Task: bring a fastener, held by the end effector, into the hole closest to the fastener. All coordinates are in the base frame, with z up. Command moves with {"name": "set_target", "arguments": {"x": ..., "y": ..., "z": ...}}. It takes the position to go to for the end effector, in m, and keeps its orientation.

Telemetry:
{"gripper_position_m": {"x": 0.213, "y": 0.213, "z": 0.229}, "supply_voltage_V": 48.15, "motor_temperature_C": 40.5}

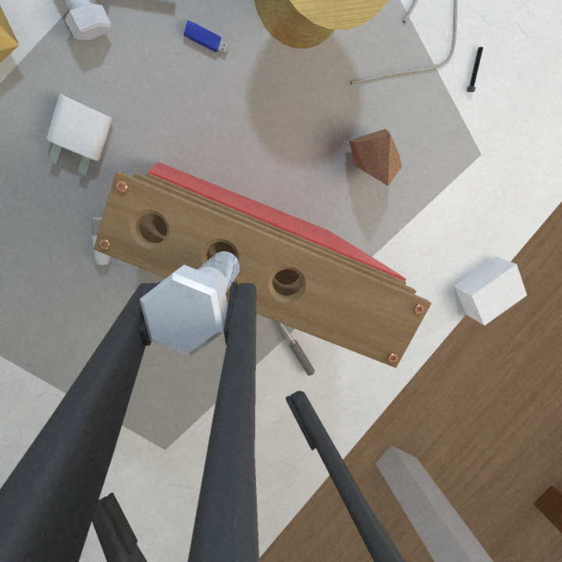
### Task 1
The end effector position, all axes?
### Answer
{"x": 0.213, "y": 0.213, "z": 0.229}
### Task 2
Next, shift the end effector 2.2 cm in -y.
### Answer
{"name": "set_target", "arguments": {"x": 0.213, "y": 0.191, "z": 0.229}}
